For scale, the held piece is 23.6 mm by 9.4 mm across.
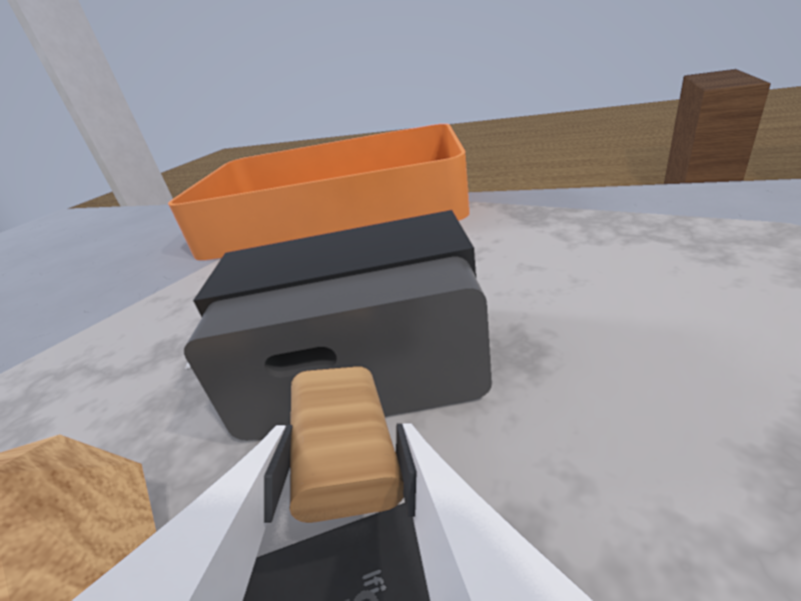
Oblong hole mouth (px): (300, 362)
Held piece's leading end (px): (332, 382)
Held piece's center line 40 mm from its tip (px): (348, 492)
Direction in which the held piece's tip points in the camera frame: [-0.23, -0.39, 0.89]
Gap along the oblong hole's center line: 15.7 mm
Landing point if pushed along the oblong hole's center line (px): (335, 349)
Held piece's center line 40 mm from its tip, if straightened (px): (322, 514)
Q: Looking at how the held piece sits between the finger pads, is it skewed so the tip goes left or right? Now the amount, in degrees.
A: Left, 8°
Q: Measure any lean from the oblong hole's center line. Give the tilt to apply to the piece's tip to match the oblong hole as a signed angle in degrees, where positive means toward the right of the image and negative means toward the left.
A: +7°
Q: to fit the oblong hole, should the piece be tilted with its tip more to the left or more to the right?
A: right
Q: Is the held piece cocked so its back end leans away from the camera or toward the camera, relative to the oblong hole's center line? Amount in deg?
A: Toward, 10°
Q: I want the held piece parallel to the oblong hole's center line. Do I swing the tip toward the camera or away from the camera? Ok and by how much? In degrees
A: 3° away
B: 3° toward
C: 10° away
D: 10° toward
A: D
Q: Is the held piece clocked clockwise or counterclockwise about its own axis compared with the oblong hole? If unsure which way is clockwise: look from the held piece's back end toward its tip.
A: Clockwise
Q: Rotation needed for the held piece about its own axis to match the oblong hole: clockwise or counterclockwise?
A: Counterclockwise
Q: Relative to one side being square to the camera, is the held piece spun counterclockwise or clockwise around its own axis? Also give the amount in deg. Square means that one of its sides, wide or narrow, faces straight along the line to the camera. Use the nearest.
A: Clockwise, 6°
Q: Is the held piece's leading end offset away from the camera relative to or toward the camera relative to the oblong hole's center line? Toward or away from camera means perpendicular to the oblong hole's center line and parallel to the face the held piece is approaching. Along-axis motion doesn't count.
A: Toward
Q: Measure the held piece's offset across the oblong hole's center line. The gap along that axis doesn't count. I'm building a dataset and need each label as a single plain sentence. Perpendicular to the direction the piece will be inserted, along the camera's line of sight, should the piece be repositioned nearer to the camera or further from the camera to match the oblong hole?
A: It should be repositioned further from the camera.
